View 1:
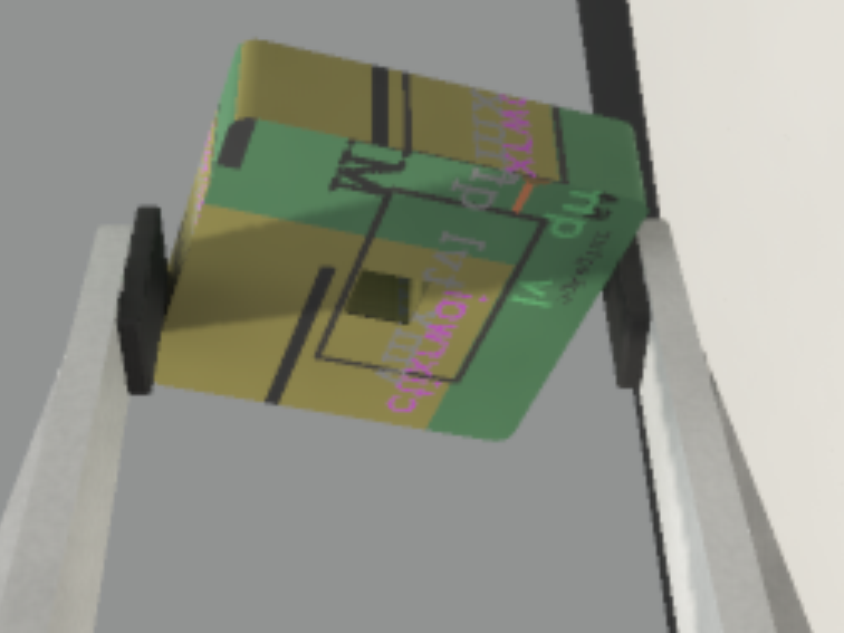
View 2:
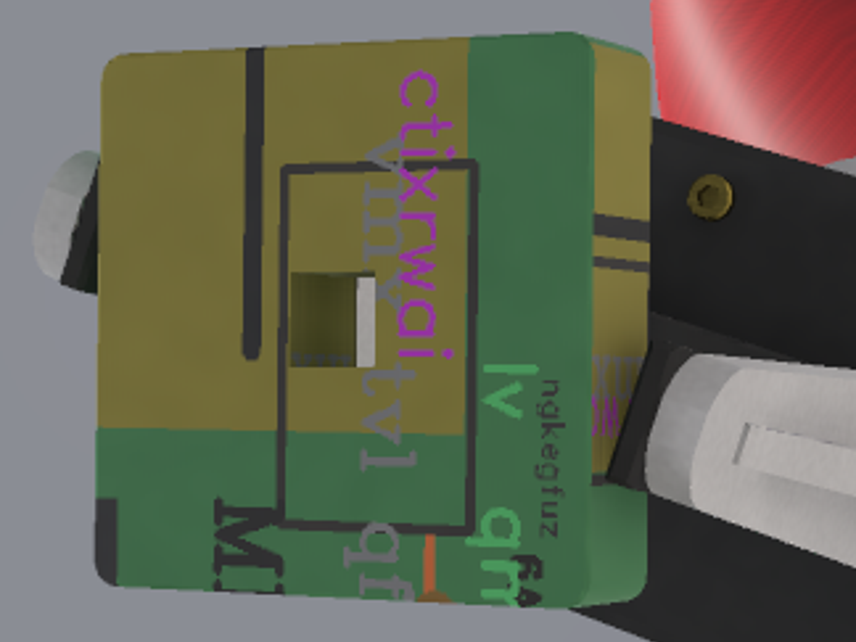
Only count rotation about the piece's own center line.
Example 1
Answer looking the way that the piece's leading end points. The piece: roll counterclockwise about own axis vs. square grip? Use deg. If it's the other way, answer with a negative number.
-17
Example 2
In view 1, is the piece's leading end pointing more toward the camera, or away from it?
away
